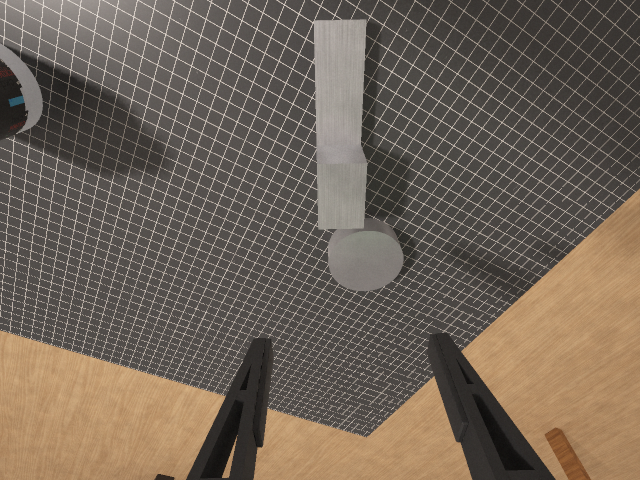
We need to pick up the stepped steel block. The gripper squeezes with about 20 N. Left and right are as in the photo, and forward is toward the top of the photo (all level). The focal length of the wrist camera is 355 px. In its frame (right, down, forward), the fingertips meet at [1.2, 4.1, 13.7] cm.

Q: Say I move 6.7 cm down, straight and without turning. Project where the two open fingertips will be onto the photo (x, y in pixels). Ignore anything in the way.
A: [285, 249] and [394, 246]

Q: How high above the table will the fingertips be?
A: 9.9 cm

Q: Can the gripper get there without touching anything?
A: Yes.
